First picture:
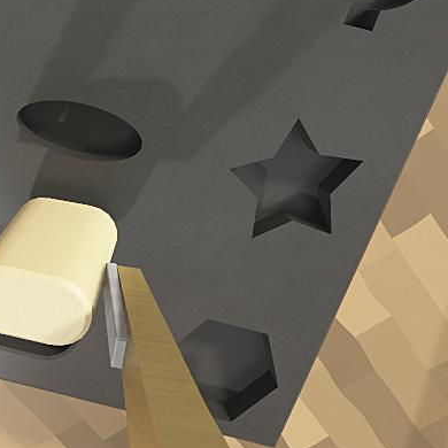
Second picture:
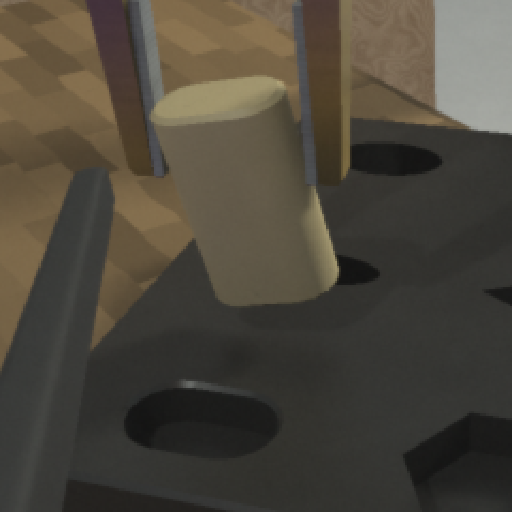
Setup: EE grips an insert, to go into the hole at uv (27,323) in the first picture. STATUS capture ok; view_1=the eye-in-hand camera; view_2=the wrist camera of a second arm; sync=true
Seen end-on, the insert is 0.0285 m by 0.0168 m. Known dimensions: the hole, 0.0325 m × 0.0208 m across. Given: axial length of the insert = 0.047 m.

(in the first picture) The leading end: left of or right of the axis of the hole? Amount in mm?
right, 8.6 mm
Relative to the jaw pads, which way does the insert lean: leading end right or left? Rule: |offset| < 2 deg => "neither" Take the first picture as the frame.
right
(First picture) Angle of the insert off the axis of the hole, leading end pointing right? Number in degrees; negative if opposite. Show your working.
Leading end at (66, 228)
30 mm back along its center line: (42, 274)
If it were straight, that would be at (65, 268)
The difference has a component of 21.8 px left
At about 4.25 px/mm, that's 21.8 / 4.25 = 5.1 mm
Its rear end leans asin(5.1 / 30) = 10° that way, so its leading end points right
=> 10
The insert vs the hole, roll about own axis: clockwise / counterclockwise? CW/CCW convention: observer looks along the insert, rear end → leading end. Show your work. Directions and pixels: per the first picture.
Across its leading end, its midline runs from (21, 220) to (112, 237)
Matched to the hole, that would run from (22, 214) to (111, 242)
So it's rolled about 7° counterclockwise
=> counterclockwise
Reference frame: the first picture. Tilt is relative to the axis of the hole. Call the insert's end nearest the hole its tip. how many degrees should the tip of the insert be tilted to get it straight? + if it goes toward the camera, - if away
-5°
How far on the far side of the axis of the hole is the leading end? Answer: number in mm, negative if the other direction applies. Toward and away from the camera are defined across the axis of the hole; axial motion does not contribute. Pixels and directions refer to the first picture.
-35.8
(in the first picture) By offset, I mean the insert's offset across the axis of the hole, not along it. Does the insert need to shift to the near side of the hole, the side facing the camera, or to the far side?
far
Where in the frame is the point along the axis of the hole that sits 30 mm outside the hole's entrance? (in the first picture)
(19, 374)
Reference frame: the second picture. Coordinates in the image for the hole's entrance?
(200, 418)
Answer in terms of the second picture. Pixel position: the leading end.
(278, 285)
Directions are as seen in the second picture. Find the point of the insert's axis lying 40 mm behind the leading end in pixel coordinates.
(225, 126)
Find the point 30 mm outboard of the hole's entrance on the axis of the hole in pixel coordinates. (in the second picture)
(181, 292)
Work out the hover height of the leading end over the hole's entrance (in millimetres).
10.1 mm
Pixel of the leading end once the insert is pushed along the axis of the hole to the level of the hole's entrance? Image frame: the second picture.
(282, 324)
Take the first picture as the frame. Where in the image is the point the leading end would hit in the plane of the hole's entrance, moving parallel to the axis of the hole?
(66, 217)
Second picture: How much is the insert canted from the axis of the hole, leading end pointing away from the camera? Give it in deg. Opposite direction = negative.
1
